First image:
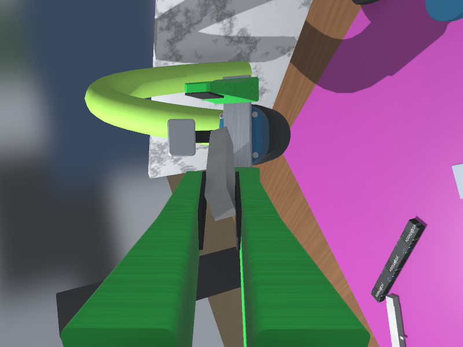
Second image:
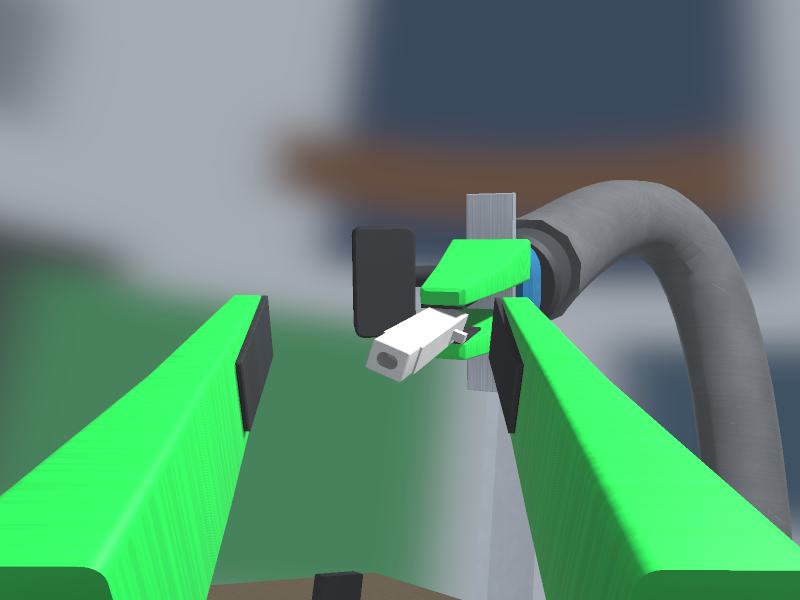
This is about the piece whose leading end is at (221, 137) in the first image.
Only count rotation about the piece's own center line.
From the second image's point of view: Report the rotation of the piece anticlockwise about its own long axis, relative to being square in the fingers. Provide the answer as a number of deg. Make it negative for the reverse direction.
-19.4
